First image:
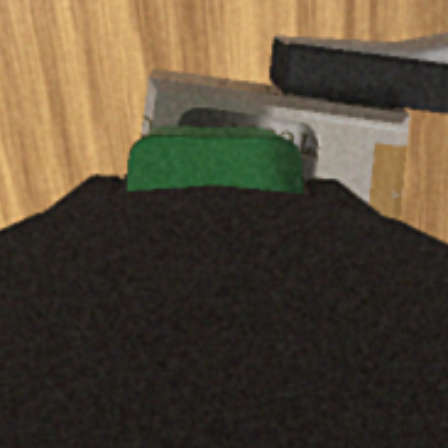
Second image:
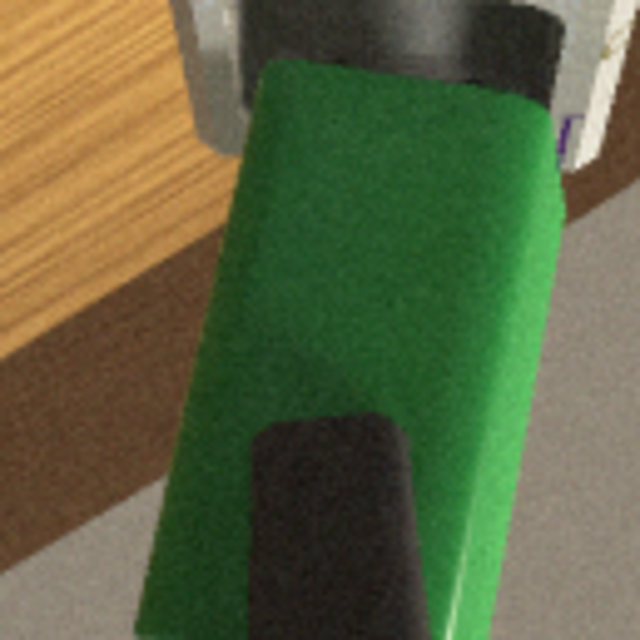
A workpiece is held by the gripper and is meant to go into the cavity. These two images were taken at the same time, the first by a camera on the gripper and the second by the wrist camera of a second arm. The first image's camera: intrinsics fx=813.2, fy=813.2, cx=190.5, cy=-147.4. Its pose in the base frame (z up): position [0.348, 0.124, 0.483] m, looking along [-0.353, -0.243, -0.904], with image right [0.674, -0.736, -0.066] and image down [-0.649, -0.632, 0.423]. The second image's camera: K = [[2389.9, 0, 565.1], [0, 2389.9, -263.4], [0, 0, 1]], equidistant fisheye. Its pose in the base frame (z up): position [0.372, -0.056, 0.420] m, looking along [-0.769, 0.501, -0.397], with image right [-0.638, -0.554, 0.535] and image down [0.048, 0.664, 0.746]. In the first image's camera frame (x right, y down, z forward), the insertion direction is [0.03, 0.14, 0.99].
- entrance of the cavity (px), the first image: (243, 171)
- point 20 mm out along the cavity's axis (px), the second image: (382, 374)
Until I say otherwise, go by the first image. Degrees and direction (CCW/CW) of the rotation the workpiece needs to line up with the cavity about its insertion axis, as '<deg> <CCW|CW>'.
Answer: 7 CW
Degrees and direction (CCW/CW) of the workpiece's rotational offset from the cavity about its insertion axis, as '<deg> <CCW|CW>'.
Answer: 7 CCW
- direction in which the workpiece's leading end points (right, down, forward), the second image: [0.17, -0.86, 0.49]
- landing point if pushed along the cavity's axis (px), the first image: (210, 177)
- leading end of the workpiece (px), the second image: (420, 142)
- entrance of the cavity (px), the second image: (394, 75)
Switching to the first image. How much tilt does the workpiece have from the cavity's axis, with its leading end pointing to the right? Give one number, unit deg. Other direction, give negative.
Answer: -1
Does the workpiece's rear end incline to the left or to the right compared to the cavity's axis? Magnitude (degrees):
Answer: 1° right
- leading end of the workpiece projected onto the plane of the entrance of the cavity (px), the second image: (422, 108)
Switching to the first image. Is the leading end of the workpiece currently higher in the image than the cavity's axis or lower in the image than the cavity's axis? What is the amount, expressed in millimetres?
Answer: 1 mm lower
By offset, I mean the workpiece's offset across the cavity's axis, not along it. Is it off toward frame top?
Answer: No
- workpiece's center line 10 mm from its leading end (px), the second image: (391, 283)
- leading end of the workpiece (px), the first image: (209, 180)
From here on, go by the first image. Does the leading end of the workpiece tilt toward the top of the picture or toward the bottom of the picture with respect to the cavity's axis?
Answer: down
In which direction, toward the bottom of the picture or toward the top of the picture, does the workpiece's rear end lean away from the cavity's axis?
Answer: up
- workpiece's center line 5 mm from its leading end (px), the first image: (210, 183)
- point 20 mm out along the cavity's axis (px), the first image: (247, 201)
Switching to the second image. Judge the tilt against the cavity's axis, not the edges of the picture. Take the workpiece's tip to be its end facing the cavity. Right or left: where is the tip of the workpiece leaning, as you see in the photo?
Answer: right
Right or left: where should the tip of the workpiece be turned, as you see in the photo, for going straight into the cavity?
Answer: left
